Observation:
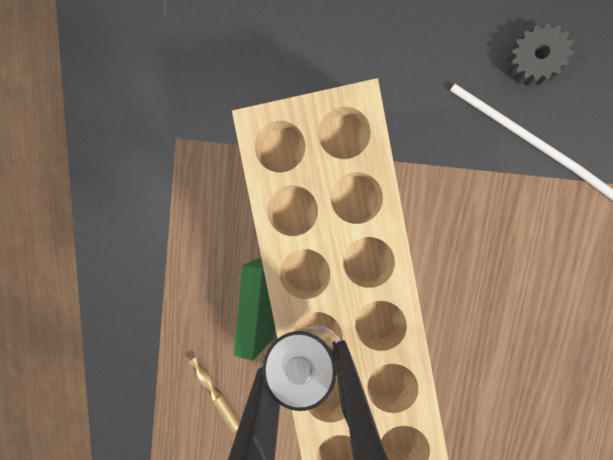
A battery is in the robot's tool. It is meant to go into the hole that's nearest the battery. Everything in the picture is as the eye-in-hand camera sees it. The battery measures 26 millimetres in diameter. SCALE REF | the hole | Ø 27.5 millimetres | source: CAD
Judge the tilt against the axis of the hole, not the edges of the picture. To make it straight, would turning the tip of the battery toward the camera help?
Yes
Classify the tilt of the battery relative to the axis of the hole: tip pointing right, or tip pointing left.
right
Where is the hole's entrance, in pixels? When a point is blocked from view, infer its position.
(317, 336)
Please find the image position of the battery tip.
(317, 353)
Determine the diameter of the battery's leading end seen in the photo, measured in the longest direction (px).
57 px
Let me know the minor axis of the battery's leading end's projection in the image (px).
52 px
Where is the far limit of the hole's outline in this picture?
(315, 361)
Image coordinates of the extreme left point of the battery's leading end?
(291, 350)
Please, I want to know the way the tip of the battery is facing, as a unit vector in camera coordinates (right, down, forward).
[0.16, 0.23, 0.96]
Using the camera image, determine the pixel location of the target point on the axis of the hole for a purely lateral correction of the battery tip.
(315, 351)
